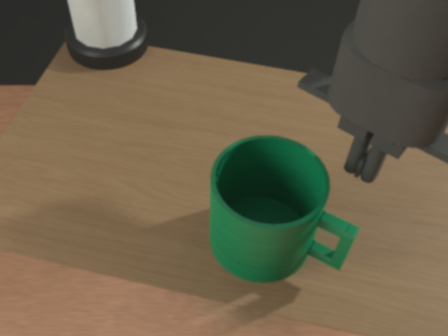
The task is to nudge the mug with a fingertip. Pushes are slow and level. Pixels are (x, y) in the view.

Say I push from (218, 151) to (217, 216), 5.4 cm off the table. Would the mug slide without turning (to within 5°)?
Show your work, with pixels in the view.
In the view, it goes mostly down.
The center of mass is at (270, 218). Projected to the push's height, it's at (273, 202).
The push's line passes left of the center of mass.
Pushing down, left of the center of mass, turns it counterclockwise.
Answer: No.
